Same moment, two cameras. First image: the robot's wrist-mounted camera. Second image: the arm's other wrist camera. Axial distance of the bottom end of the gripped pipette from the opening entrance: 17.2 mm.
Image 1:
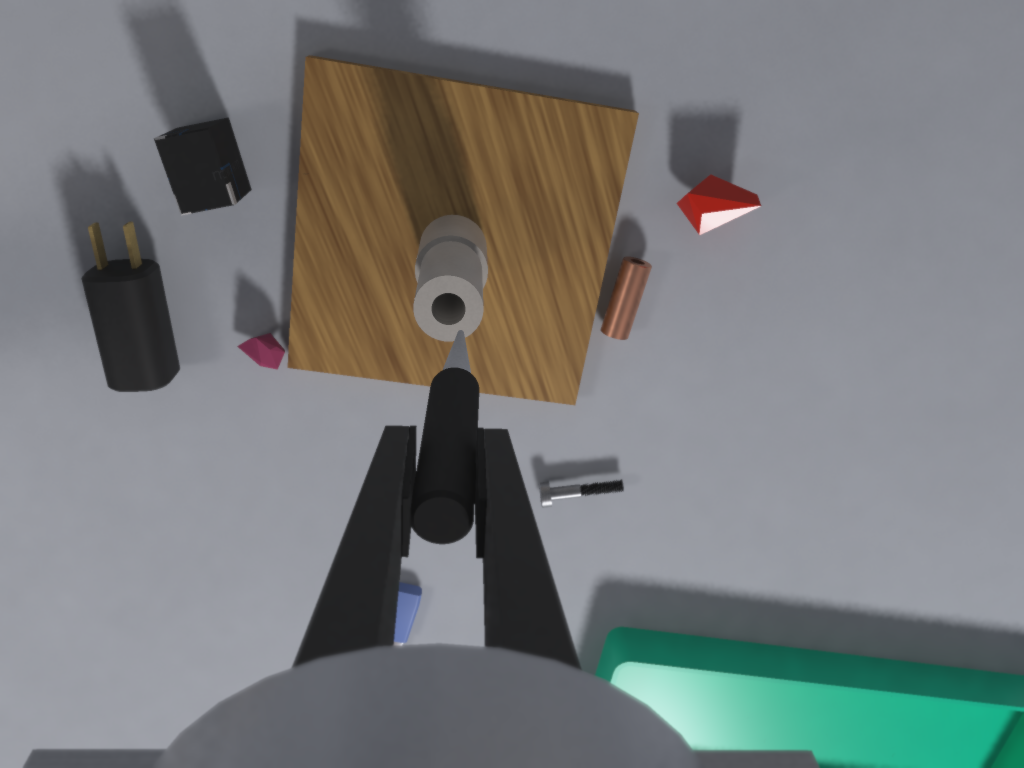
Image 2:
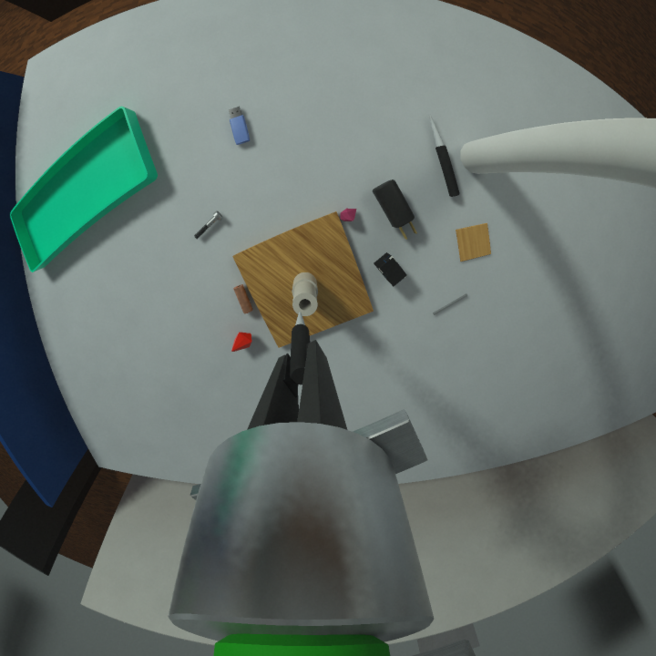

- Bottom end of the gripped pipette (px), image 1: (460, 332)
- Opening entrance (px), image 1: (448, 309)
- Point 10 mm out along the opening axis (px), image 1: (447, 320)
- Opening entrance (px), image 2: (305, 304)
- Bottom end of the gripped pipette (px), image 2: (300, 312)
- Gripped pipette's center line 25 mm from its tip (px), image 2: (300, 324)
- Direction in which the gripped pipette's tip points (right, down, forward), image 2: [-0.09, -0.41, 0.91]
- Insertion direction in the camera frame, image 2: [-0.06, -0.42, 0.91]
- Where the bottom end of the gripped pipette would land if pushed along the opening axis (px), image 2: (300, 305)
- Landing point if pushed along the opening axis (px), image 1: (461, 312)
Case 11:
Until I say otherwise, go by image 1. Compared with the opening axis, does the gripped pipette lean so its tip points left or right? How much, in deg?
1.4° right
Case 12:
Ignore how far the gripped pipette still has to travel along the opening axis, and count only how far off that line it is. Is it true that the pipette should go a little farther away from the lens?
No
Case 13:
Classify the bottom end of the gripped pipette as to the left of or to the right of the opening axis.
Right
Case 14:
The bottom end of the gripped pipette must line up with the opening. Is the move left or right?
Left
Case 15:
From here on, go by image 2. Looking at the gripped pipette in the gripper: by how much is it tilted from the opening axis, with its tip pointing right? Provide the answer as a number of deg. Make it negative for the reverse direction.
-1.2
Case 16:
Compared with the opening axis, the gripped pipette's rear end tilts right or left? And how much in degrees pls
1.2° right
